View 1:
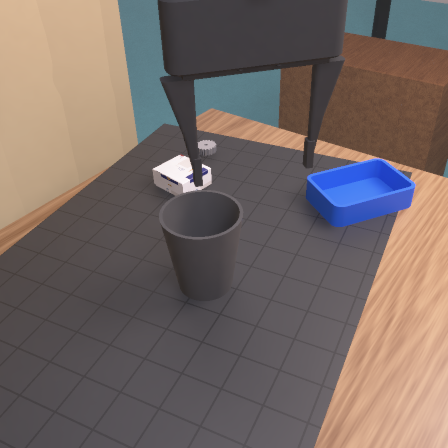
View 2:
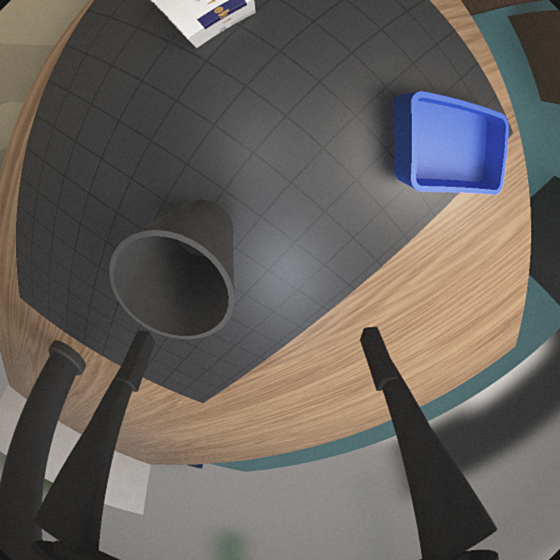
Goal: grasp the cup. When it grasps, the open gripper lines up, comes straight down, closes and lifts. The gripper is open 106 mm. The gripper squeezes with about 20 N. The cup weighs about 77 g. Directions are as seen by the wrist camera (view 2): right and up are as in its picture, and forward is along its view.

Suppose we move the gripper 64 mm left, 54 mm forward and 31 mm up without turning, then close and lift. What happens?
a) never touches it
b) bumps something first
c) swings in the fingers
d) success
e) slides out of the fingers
d

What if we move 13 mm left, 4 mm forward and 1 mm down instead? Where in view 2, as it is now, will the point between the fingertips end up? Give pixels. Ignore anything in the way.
(228, 337)

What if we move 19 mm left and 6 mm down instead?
(215, 349)
